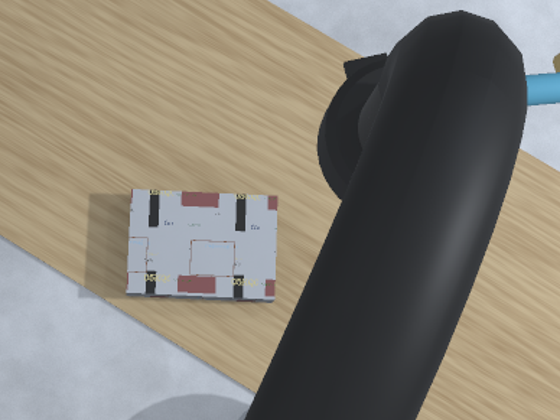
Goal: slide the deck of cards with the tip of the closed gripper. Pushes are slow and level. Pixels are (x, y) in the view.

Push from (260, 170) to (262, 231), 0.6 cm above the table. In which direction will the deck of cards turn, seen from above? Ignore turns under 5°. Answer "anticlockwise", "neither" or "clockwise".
clockwise
